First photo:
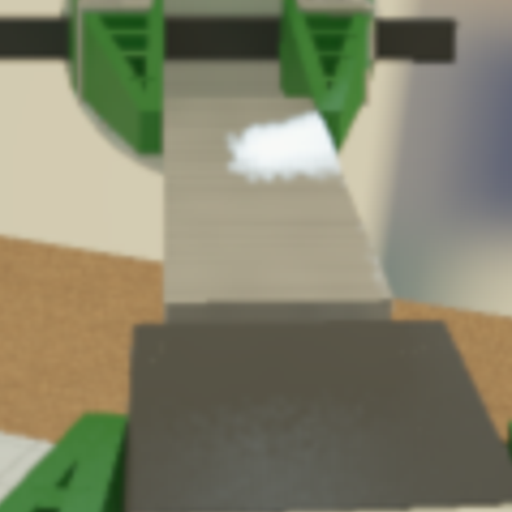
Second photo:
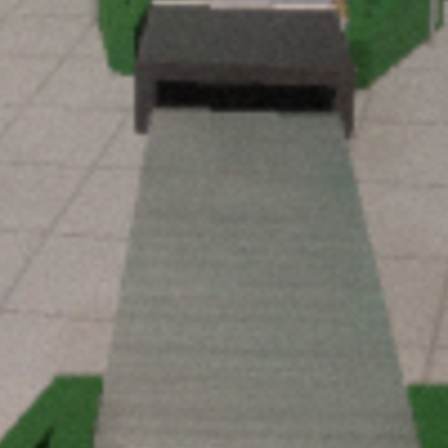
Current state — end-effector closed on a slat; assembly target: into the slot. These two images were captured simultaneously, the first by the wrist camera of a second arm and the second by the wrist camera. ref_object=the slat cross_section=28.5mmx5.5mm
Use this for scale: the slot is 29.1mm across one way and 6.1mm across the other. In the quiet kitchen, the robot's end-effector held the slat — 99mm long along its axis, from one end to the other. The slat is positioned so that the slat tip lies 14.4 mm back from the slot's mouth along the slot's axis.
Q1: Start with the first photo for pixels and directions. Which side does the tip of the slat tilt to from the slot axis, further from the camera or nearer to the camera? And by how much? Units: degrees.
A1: 0°
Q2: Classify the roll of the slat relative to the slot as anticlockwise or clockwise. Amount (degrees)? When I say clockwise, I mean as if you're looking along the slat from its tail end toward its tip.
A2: 0°
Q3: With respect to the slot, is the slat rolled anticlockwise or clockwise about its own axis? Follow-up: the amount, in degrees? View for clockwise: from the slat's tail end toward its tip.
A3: 0°
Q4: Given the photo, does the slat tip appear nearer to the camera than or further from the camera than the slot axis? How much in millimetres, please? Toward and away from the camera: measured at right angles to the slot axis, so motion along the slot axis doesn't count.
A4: 0 mm
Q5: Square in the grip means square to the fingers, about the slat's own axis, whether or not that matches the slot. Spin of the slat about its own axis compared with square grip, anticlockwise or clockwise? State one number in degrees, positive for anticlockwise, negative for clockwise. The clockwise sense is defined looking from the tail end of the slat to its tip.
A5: 0
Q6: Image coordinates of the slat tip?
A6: x=278, y=319
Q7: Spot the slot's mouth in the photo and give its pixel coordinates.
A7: x=289, y=370
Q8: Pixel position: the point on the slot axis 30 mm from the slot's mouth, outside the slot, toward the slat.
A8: x=269, y=273
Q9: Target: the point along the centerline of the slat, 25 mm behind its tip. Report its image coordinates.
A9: x=264, y=248
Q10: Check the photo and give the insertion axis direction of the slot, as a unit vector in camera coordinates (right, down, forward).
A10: [0.12, 0.32, -0.94]
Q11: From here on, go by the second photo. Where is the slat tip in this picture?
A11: x=245, y=128
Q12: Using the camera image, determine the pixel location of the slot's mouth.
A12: x=244, y=101
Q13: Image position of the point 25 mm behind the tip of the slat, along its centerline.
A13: x=247, y=185
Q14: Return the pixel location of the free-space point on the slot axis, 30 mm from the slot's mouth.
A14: x=246, y=162
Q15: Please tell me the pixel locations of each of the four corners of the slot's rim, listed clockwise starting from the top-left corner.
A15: x=155, y=80, x=335, y=86, x=333, y=122, x=154, y=116
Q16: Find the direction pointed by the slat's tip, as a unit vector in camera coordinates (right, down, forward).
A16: [-0.03, -0.34, 0.94]
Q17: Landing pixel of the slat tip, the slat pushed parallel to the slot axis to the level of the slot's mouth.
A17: x=244, y=101
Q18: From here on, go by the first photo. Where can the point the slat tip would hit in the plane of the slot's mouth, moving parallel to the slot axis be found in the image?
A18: x=289, y=370
